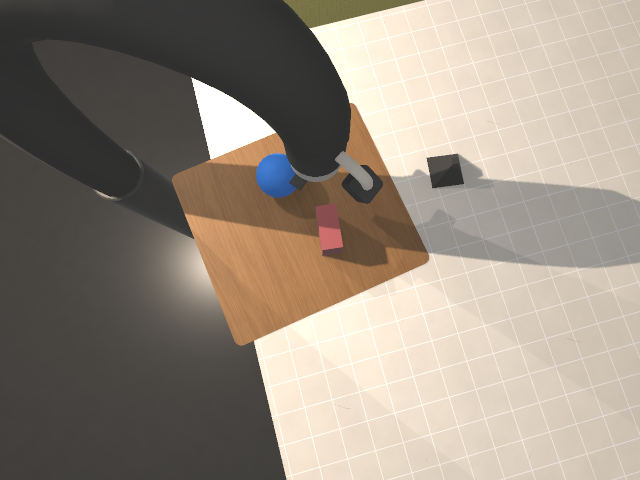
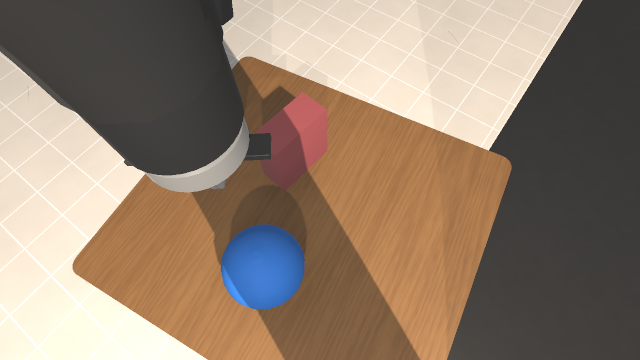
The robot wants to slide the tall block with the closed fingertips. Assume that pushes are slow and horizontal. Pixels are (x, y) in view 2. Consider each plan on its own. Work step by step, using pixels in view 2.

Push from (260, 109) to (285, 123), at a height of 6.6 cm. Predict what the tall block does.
Center of mass: (293, 144)
The push is 6.6 cm up, and the edge of the base is 1.5 cm past the center of mass.
Tipping takes table friction over about 0.2, and most tables have more.
Answer: It starts to tip over.

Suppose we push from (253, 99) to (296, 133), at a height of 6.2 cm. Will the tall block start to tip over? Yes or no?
Center of mass: (293, 144)
The push is 6.2 cm up, and the edge of the base is 1.5 cm past the center of mass.
Tipping takes table friction over about 0.2, and most tables have more.
Answer: Yes
